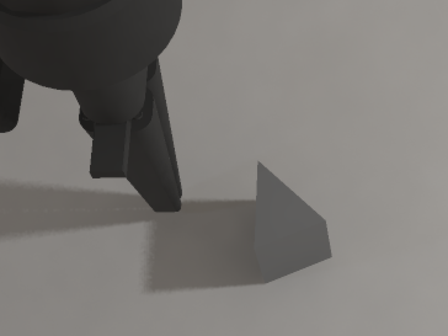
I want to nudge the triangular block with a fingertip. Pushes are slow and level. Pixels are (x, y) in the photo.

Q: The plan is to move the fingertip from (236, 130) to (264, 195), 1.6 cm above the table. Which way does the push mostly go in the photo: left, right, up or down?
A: down

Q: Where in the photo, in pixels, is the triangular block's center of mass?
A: (283, 228)

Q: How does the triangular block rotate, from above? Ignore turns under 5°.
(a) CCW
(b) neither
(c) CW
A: b
